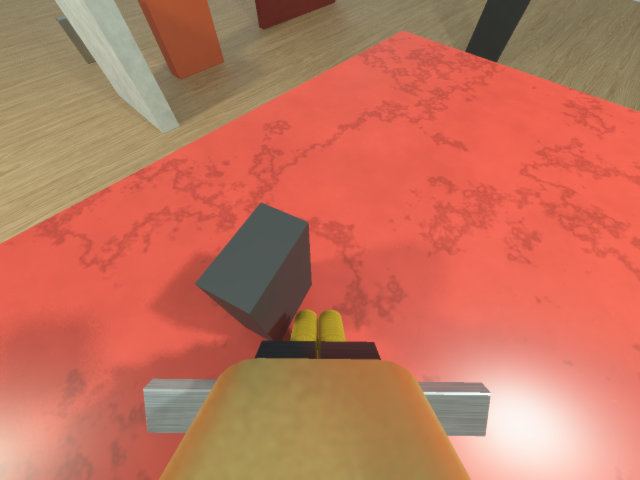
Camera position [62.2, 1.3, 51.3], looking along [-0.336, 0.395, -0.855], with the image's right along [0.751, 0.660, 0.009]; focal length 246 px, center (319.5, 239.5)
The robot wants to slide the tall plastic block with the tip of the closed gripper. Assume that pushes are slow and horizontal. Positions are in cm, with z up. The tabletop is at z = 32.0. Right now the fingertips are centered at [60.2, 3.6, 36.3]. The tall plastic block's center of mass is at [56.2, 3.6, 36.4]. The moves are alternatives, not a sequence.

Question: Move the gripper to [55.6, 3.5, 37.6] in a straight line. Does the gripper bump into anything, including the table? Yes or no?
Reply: Yes

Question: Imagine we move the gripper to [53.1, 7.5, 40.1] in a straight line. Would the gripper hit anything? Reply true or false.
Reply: true

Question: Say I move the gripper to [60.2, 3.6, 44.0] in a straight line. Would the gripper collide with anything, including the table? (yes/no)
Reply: no

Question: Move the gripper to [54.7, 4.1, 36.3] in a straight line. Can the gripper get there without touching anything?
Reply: No
